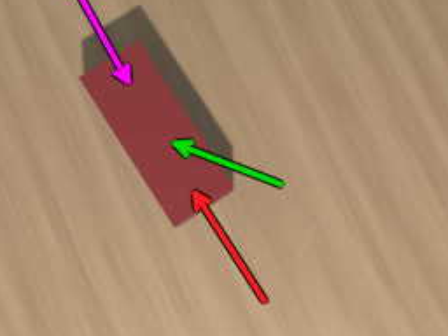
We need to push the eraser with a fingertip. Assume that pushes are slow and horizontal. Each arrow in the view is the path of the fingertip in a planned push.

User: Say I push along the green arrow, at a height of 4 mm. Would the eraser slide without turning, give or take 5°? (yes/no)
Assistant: no
